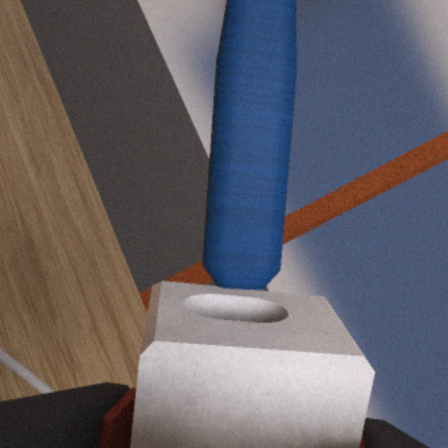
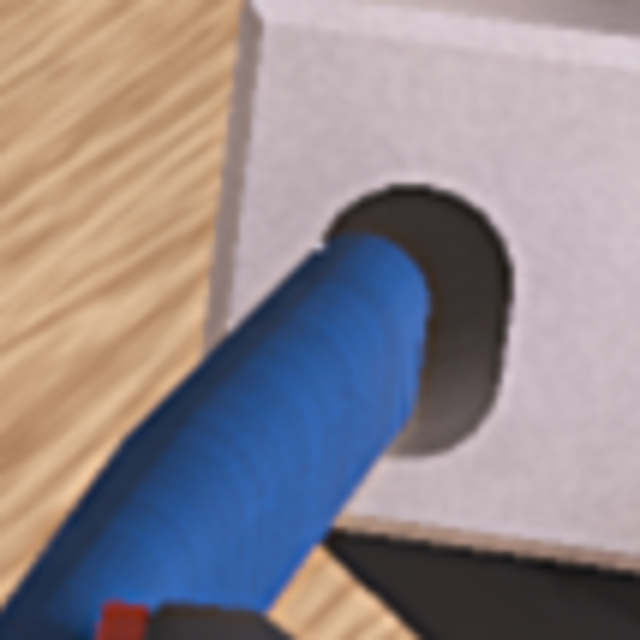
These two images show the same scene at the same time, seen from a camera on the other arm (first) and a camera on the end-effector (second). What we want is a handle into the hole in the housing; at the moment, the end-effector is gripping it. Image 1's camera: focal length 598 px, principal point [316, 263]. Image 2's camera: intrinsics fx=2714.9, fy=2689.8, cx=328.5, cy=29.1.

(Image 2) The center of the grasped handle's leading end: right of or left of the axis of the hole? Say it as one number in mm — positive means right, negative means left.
-3
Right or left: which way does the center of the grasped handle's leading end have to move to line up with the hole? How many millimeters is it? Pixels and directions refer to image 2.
3 mm right
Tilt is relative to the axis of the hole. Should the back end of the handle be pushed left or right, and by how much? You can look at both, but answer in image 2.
Right, 9°
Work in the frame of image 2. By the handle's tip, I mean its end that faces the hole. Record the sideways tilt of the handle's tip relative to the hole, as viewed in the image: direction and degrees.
Right, 9°
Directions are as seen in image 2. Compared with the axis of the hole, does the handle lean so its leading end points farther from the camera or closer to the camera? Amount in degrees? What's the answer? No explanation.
4° closer
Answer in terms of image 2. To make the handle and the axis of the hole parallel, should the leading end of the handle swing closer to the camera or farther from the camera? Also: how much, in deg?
4° farther
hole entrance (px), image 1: [236, 307]
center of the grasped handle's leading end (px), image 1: [240, 287]
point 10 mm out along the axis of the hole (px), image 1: [243, 258]
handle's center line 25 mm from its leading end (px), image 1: [250, 159]
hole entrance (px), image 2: [407, 323]
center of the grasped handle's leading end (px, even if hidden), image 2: [369, 325]
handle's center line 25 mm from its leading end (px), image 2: [270, 441]
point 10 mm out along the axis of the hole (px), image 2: [398, 362]
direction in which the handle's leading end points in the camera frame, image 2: [0.25, -0.18, 0.95]
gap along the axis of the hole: 3 mm
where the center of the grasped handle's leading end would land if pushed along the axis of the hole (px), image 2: [372, 312]
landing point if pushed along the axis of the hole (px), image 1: [238, 303]
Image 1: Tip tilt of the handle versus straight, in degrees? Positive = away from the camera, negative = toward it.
-9°
